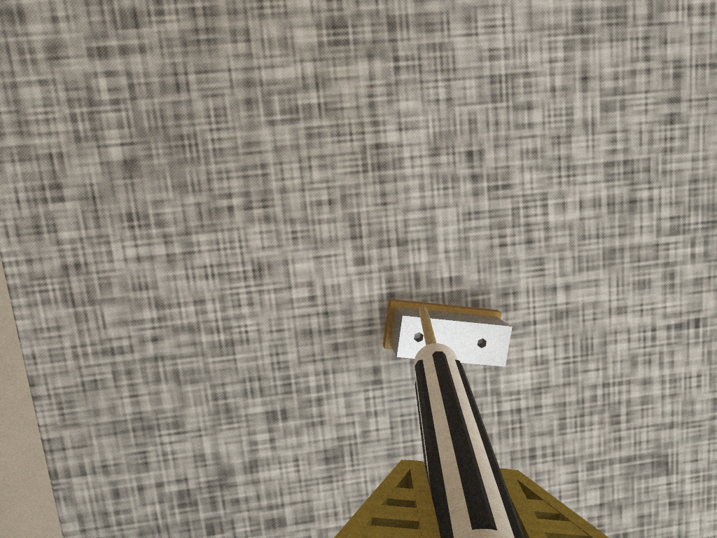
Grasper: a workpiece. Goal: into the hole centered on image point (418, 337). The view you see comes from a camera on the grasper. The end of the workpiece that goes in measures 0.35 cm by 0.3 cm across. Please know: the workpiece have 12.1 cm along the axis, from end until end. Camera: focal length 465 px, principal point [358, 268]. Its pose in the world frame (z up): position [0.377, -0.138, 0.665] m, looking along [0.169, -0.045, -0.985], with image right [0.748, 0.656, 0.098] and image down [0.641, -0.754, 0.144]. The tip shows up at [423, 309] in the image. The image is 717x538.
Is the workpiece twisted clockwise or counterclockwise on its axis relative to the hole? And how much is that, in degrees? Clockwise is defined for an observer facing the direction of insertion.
Hard to tell from this view: probably between 19 degrees clockwise and 10 degrees counterclockwise. I'd look again from closer, or from another side.

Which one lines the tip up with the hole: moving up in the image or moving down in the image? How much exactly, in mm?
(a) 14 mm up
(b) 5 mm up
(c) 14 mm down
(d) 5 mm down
c

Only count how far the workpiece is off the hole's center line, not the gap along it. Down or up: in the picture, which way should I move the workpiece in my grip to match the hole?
down

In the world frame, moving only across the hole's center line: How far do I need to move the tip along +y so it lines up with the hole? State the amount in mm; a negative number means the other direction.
-10

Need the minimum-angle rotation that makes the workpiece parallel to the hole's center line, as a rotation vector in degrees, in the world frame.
[-10, 4, 0]

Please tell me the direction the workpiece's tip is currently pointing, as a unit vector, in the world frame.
[0.06, 0.17, -0.98]

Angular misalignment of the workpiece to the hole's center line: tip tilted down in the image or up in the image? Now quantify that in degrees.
5 degrees up

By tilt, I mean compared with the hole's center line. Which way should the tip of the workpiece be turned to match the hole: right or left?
Left

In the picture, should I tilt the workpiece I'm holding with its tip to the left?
Yes

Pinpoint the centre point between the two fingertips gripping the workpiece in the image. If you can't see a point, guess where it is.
[458, 474]

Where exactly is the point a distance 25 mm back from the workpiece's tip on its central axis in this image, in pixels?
[428, 332]

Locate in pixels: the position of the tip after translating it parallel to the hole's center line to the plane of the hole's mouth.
[417, 303]

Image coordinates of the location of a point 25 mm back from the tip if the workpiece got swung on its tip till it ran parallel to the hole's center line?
[440, 326]

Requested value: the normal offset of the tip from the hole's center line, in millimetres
14
